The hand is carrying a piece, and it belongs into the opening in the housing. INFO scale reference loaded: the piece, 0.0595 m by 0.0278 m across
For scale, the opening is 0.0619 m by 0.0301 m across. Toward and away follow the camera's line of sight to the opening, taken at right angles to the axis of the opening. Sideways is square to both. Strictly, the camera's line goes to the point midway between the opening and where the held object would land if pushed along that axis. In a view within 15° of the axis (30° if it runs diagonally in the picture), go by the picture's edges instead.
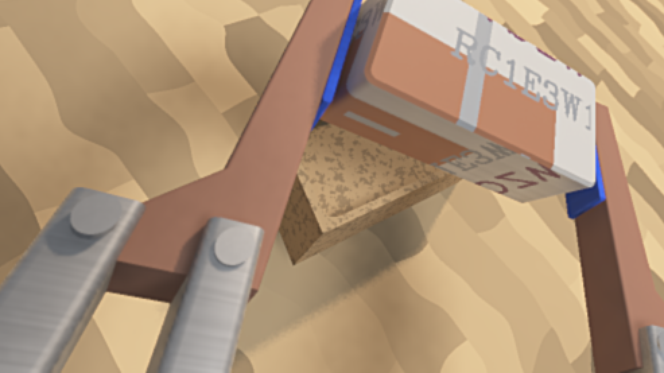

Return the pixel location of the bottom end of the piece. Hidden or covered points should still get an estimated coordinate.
(441, 111)
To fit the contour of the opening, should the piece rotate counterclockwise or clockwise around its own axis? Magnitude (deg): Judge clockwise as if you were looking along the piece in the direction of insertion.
39 degrees counterclockwise
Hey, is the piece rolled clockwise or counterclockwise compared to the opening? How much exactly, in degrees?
39 degrees clockwise
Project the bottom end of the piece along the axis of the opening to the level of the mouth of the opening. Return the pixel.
(373, 184)
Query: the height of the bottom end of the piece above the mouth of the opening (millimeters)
40.6
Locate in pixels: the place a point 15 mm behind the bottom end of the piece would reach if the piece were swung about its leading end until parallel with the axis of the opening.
(473, 77)
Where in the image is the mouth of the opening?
(395, 138)
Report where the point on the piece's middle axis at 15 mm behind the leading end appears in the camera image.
(479, 92)
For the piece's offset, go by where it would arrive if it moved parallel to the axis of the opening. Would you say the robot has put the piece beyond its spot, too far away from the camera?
No
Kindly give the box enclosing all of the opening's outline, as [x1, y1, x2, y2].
[284, 80, 484, 221]
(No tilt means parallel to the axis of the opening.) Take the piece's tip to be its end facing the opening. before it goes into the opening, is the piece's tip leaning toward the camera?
no
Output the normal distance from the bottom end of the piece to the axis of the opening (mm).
17.9
